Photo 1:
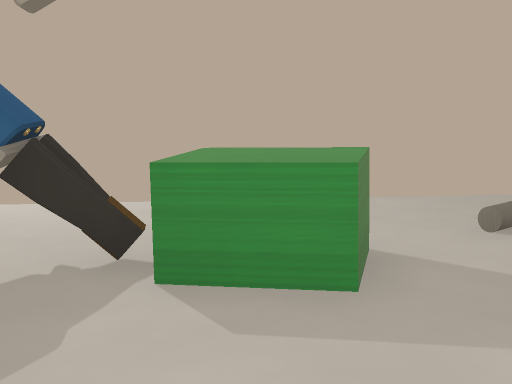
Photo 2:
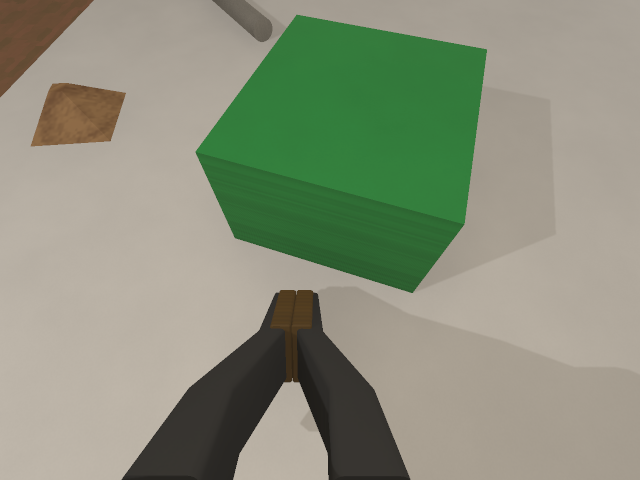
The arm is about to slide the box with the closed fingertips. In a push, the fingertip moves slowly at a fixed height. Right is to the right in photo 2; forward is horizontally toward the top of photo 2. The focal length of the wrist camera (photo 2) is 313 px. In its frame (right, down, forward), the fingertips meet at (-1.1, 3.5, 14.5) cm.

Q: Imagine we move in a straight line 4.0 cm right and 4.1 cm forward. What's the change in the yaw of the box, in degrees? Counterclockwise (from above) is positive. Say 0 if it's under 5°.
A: 18

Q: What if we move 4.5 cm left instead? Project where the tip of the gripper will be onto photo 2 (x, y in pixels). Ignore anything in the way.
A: (199, 314)
